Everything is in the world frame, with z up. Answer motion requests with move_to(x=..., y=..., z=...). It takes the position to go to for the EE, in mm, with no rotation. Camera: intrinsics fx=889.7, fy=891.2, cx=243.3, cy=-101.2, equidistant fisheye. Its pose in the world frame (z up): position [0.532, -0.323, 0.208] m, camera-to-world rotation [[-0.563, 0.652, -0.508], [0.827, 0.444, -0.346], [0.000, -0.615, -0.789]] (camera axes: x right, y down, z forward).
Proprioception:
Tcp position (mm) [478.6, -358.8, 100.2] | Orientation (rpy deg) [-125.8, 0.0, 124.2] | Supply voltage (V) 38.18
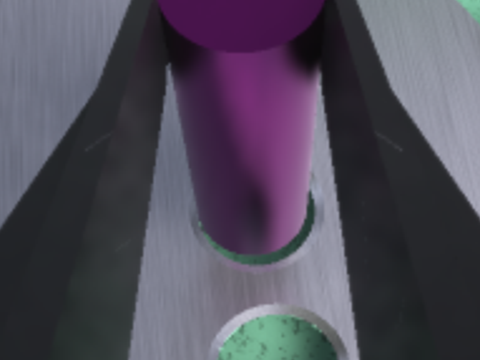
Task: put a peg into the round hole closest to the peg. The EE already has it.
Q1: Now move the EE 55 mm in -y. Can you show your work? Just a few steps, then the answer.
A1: Now at [478.6, -358.8, 100.2]
Move by [0.0, -55.0, 0.0]
x: 478.6 + 0.0 = 478.6
y: -358.8 - 55.0 = -413.8
z: 100.2 + 0.0 = 100.2
Answer: move_to(x=478.6, y=-413.8, z=100.2)

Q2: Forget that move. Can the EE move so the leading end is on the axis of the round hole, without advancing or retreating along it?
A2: move_to(x=472.8, y=-361.2, z=100.2)
